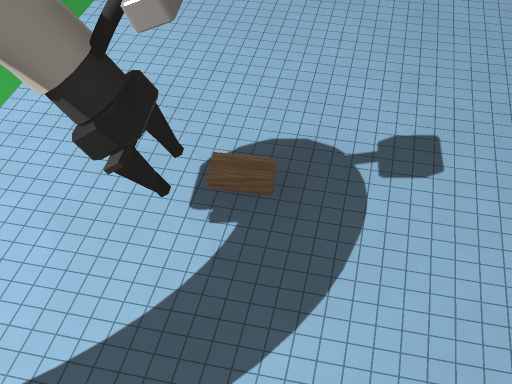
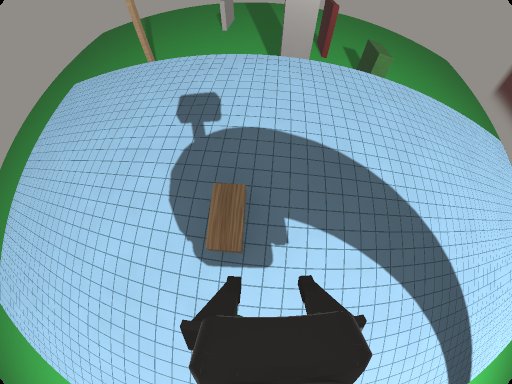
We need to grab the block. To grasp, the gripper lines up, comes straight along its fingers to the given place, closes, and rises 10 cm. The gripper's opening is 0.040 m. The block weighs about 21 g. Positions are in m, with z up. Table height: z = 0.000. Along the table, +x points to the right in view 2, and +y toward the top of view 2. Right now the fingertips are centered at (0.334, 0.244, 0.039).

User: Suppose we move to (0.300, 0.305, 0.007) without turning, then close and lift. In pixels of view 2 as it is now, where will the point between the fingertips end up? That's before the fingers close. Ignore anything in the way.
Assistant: (230, 211)

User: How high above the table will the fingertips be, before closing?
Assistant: 0.007 m

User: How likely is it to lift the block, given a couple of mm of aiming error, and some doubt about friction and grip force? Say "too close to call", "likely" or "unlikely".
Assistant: likely
